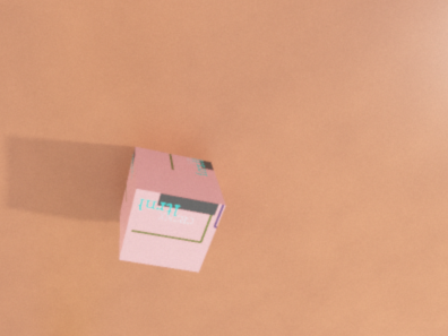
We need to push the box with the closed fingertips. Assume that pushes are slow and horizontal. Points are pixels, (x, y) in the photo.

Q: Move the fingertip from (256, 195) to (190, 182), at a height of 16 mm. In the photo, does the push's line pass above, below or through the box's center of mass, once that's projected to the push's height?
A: Above it

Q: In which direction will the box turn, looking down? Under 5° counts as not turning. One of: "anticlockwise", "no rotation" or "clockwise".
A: anticlockwise
